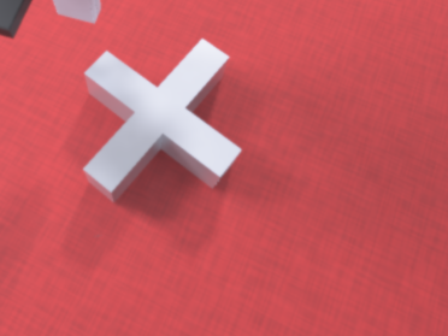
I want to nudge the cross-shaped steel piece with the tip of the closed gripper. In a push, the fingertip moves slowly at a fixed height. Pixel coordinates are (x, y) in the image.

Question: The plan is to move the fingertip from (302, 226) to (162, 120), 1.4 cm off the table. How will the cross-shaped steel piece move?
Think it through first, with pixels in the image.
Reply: In the image, it goes mostly left.
The center of mass is at (159, 119).
The push's line passes through the center of mass.
Pushing left, through the center of mass, slides it with almost no turn.
Answer: It slides along with almost no turn.
